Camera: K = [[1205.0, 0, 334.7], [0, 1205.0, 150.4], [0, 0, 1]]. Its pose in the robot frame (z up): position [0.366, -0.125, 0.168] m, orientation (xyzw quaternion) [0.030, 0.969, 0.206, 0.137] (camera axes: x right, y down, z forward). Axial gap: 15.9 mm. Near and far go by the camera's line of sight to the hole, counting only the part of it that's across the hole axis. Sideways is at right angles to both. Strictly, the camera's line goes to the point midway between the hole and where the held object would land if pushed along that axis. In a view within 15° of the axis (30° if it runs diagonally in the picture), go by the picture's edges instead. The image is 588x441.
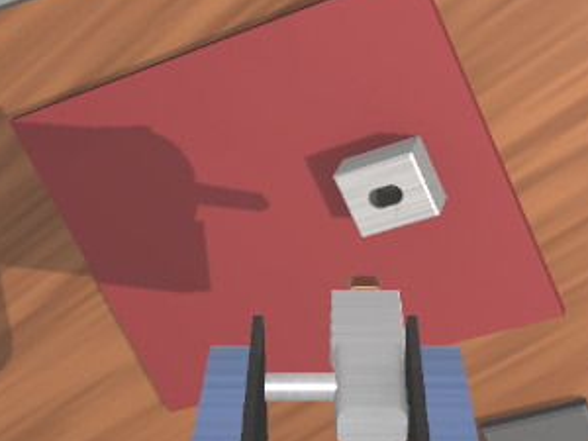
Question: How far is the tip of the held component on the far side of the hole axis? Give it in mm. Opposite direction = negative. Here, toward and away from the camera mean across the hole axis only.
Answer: +5
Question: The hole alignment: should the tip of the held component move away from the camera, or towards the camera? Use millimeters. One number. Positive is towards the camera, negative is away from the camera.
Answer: +5
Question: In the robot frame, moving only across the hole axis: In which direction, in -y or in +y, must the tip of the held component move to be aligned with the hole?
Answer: -y
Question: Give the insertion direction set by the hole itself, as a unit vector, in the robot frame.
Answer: [0.00, 0.00, -1.00]
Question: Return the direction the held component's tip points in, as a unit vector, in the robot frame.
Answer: [0.26, 0.07, -0.96]
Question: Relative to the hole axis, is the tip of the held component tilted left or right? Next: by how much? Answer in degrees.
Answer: Left, 11.4°
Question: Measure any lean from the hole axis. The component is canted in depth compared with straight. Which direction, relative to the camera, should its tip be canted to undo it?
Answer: Toward the camera
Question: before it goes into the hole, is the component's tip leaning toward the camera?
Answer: no
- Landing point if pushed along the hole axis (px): (388, 230)
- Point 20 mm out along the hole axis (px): (354, 261)
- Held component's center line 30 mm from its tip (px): (370, 392)
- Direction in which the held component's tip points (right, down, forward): [0.00, -0.33, 0.95]
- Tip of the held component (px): (364, 282)
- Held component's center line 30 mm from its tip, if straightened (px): (306, 409)
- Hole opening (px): (385, 196)
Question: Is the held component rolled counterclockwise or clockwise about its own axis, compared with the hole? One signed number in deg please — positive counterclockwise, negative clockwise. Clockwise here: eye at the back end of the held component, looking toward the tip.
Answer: -24.1
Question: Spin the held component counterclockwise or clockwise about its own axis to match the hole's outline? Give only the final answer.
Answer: Counterclockwise
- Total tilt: 15.7°
